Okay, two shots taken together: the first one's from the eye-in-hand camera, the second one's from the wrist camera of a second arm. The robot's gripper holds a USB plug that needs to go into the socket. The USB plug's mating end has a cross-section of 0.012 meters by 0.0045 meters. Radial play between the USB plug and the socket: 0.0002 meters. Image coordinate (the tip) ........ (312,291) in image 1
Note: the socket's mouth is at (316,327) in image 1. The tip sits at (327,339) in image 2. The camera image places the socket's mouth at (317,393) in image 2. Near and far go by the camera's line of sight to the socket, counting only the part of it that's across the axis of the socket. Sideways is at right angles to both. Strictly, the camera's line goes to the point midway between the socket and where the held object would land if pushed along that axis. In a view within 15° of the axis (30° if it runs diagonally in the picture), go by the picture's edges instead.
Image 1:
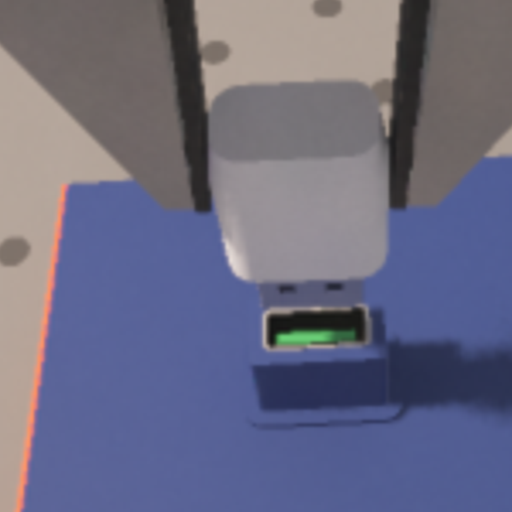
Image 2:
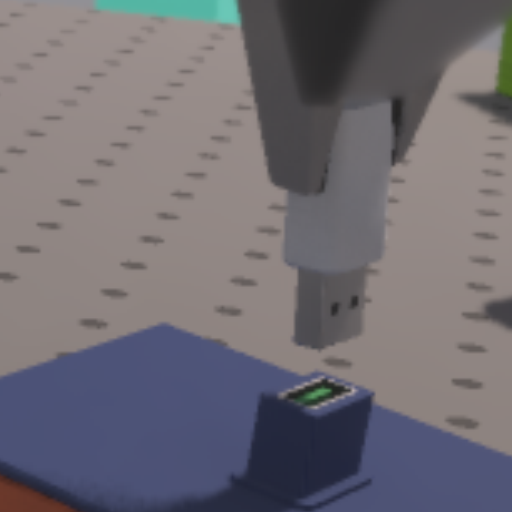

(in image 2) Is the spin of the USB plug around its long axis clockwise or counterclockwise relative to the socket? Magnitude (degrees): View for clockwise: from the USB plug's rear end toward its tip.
1° clockwise

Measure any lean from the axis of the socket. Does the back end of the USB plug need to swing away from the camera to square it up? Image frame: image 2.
No

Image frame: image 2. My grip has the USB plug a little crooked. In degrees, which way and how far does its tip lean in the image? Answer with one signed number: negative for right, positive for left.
-6°

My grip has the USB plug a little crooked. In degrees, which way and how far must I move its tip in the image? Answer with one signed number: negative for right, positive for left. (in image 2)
6°

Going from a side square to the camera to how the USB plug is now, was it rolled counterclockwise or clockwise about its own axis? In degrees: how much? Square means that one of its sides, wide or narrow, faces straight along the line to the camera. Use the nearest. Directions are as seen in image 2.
29° clockwise
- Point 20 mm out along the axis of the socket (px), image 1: (306,236)
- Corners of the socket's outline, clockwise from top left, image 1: (266,313), (365,307), (367,342), (266,347)
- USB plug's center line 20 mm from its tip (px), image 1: (303,207)
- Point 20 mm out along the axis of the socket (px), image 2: (341,266)
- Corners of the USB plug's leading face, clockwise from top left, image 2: (292,343), (335,328), (363,335), (320,351)
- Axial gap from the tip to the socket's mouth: 8.6 mm
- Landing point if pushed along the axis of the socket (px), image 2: (317,393)
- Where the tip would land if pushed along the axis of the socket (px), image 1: (316,327)
